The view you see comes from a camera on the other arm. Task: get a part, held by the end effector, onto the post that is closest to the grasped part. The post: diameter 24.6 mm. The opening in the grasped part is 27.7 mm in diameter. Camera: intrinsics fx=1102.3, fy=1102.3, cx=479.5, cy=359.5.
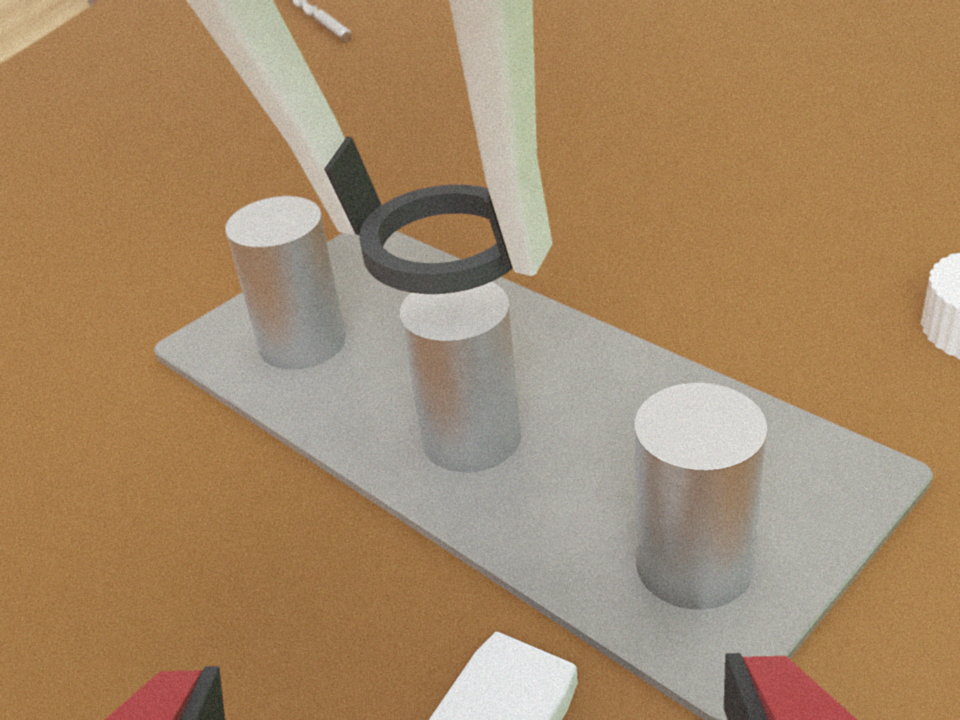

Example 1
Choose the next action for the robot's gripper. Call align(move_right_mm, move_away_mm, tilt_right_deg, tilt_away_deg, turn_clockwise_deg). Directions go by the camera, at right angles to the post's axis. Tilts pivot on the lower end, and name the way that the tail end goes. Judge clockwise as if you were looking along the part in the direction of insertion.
align(0.2, 0.1, 0, 0, 0)
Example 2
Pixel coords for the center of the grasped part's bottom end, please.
(445, 247)
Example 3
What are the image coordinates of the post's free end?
(454, 307)
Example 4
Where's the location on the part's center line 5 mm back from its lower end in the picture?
(442, 227)
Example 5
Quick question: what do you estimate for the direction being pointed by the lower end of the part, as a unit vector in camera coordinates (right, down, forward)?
[0.09, 0.78, 0.62]
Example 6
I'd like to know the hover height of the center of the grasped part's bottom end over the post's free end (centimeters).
1.60
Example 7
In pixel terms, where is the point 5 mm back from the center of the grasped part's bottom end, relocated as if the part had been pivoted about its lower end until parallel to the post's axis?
(442, 227)
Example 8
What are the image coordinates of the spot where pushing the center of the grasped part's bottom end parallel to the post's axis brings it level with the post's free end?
(453, 307)
